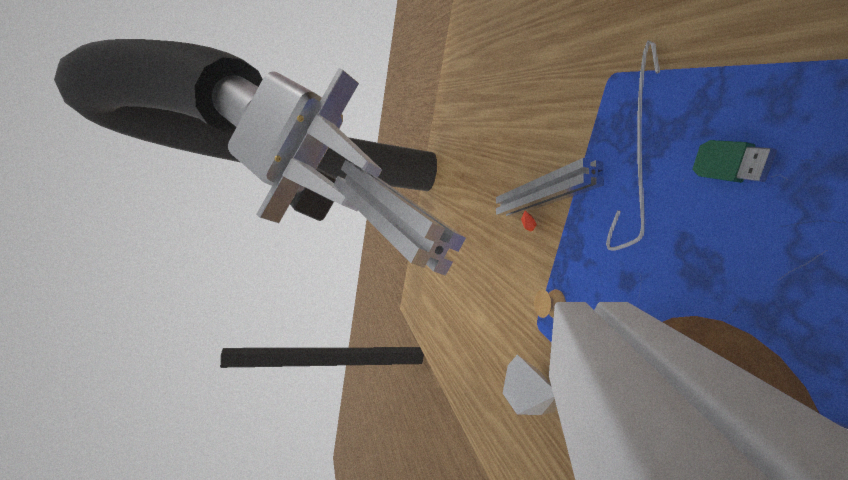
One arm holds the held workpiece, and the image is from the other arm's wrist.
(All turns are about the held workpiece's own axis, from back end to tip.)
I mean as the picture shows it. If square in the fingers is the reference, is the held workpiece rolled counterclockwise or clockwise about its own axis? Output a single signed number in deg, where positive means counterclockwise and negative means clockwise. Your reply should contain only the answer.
4
